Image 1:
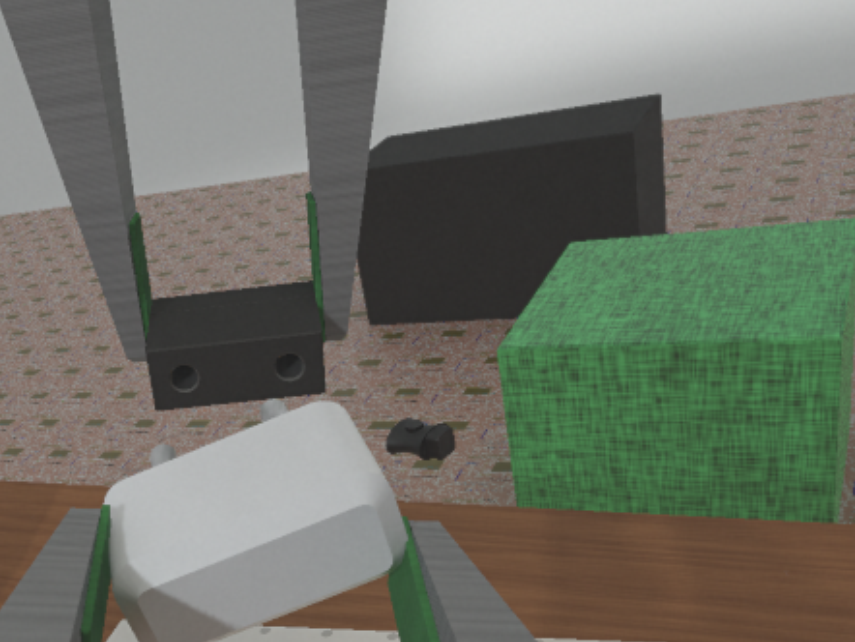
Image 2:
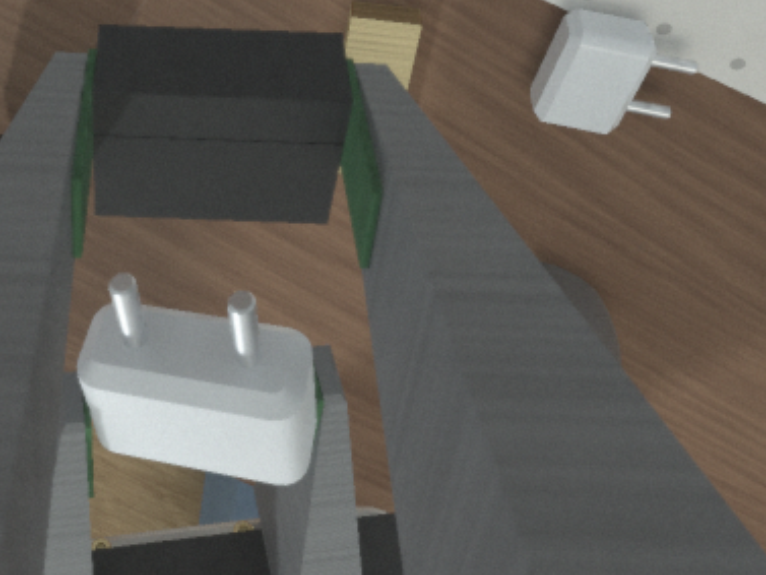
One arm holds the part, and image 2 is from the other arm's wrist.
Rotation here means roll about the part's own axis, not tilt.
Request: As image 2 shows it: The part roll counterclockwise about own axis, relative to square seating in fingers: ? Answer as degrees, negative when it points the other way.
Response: -23.1
